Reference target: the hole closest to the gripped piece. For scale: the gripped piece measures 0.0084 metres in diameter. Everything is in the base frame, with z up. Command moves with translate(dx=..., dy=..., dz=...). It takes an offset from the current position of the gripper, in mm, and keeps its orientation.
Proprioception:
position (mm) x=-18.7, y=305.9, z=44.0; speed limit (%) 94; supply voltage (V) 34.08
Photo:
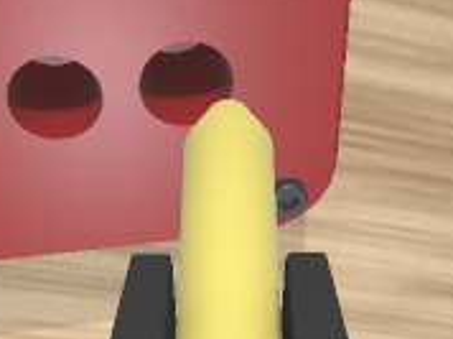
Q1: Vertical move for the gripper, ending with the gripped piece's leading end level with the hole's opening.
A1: translate(dx=0.0, dy=0.0, dz=-2.9)
